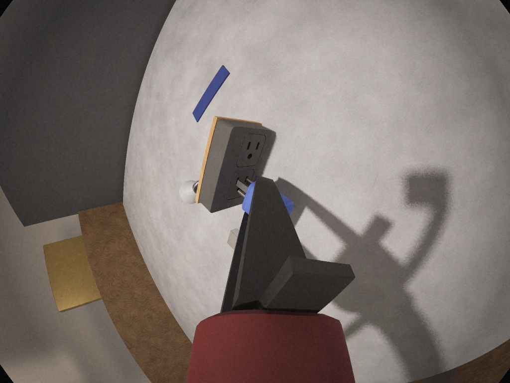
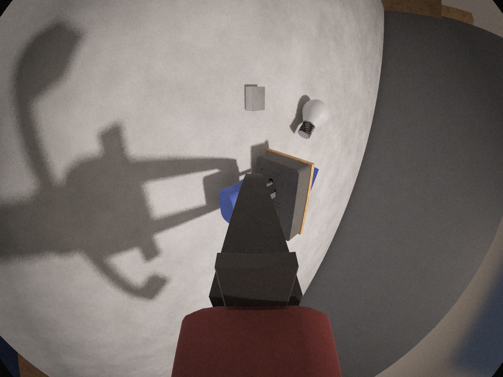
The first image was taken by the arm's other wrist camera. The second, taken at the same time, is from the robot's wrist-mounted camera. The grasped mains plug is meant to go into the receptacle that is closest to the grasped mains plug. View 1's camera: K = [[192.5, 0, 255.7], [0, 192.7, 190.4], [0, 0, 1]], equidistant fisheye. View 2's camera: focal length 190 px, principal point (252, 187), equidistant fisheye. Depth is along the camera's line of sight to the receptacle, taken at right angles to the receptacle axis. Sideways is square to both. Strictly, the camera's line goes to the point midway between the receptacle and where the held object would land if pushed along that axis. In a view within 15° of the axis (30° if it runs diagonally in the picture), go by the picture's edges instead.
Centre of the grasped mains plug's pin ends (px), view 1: (240, 185)
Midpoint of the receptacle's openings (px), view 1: (240, 184)
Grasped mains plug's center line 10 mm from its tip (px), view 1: (247, 191)
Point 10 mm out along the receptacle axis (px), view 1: (247, 189)
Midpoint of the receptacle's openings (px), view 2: (270, 186)
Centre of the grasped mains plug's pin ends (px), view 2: (270, 187)
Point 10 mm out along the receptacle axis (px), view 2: (264, 189)
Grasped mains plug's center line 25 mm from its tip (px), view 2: (253, 196)
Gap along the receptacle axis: 2 mm
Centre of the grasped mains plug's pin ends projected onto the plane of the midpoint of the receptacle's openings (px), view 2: (272, 186)
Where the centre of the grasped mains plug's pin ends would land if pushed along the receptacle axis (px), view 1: (239, 184)
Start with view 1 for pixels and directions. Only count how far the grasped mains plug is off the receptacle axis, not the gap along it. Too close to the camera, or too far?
Too close.
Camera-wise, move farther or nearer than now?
Farther
